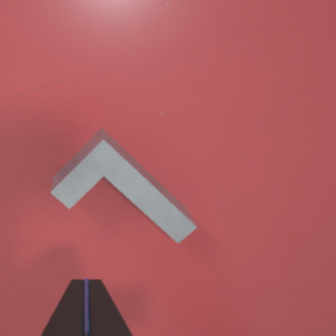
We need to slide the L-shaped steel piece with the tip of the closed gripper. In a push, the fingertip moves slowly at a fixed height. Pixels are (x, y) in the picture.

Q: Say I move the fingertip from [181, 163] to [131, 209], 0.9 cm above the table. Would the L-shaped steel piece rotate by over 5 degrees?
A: Yes.
